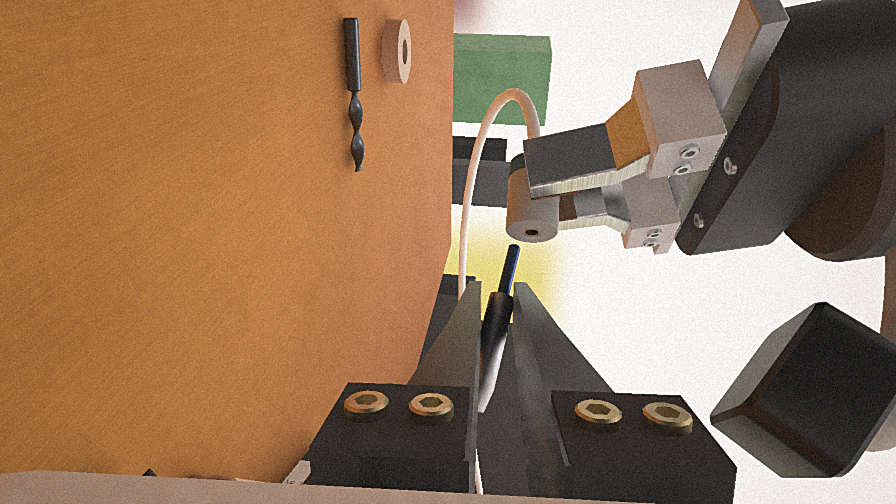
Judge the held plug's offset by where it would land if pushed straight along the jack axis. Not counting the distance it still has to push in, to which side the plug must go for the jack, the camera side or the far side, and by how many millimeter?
To the camera side, 7.0 mm.
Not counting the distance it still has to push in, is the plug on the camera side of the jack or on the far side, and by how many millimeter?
On the far side, 7.0 mm.
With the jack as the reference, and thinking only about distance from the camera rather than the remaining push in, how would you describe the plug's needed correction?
Closer to the camera
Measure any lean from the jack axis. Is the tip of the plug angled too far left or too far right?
Too far right
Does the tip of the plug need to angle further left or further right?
Further left
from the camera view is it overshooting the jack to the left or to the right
to the left
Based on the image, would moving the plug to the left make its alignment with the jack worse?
Yes
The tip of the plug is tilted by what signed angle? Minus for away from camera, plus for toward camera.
+2°
